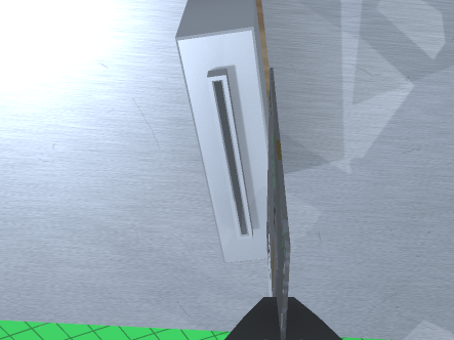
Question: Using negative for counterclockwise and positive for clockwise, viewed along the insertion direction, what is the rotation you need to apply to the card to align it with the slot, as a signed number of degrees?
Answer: -7.5°

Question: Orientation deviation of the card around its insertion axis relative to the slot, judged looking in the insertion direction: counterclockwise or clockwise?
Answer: clockwise

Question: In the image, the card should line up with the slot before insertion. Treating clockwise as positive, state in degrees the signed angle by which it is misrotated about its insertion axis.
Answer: +7.5°

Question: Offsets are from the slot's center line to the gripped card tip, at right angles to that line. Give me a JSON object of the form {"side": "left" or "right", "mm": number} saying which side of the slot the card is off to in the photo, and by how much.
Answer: {"side": "right", "mm": 11.6}

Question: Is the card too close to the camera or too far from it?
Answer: Too close

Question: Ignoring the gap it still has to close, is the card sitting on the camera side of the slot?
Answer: Yes

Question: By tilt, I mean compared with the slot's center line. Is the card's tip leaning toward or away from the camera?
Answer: It's leaning away from the camera.

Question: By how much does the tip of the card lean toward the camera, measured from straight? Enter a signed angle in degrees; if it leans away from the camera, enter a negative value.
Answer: -2.9°

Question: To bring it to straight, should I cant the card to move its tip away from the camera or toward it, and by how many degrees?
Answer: Tip toward the camera, 2.9°
